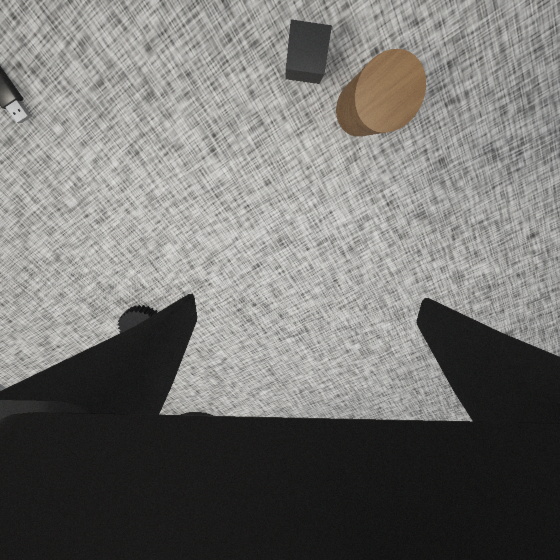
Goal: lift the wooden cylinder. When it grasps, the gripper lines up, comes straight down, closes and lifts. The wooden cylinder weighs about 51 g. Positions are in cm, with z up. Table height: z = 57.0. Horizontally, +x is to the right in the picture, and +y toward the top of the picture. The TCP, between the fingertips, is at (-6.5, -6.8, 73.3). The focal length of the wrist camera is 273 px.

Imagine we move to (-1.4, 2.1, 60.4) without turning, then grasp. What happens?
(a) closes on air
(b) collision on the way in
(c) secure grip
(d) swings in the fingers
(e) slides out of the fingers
c
